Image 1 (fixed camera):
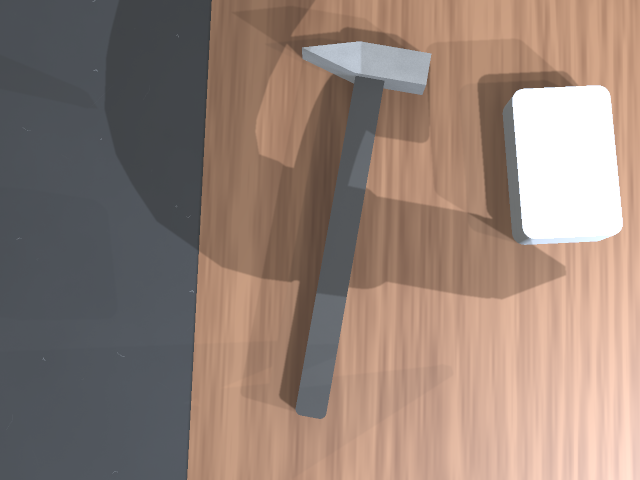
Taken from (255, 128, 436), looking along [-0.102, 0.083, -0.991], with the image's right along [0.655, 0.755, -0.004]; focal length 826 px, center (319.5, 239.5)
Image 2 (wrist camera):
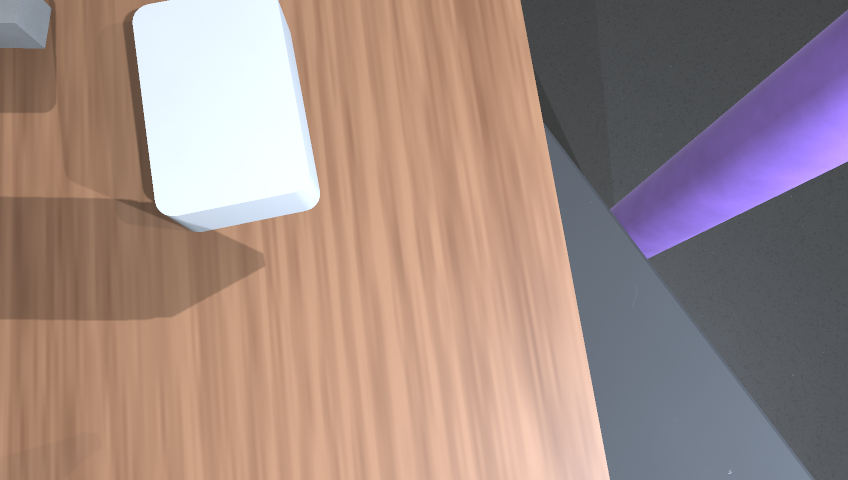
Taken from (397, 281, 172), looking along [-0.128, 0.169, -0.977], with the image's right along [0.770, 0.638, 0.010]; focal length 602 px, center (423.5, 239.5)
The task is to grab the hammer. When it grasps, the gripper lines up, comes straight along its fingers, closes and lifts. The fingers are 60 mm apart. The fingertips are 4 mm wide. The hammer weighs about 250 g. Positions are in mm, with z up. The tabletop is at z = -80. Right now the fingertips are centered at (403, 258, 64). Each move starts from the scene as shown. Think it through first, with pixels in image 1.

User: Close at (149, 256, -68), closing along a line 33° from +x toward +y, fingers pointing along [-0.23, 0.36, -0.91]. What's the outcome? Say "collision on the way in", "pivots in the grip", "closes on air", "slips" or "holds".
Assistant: Open fingertips: (320, 74) and (411, 100)
Their height above the table: 12 mm
Way in: clear.
The fingers overlap it by 5 mm from their tips.
Width at the pads: 18 mm
Once gripped, the pads press on it about 5° from head-on.
Weight: about 250 g
Center of mass: (371, 92)
The pads can hold that.
Answer: holds

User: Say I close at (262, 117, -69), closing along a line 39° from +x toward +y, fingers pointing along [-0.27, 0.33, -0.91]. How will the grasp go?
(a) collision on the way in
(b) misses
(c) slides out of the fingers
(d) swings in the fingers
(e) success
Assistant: Open fingertips: (268, 360) and (365, 378)
Their height above the table: 11 mm
Way in: clear.
The fingers overlap it by 6 mm from their tips.
Width at the pads: 18 mm
Once gripped, the pads press on it head-on.
Weight: about 250 g
Center of mass: (371, 92)
That's more twist than the pads can resist.
Answer: d

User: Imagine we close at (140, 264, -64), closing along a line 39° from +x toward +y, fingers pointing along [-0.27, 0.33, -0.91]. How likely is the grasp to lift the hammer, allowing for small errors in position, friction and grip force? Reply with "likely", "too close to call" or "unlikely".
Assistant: Open fingertips: (320, 58) and (414, 74)
Their height above the table: 16 mm
Way in: a finger hits the hammer at (415, 78).
Answer: unlikely

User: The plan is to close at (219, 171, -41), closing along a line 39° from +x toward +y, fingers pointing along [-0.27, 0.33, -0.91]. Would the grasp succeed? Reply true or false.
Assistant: Open fingertips: (287, 243) and (389, 261)
Their height above the table: 39 mm
Way in: clear.
Between the pads: nothing. They close 25 mm short of it.
Answer: false

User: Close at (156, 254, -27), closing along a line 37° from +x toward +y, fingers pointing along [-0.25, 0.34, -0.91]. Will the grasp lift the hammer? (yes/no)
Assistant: Open fingertips: (324, 65) and (425, 86)
Their height above the table: 53 mm
Way in: clear.
Between the pads: nothing. They close 35 mm short of it.
Answer: no
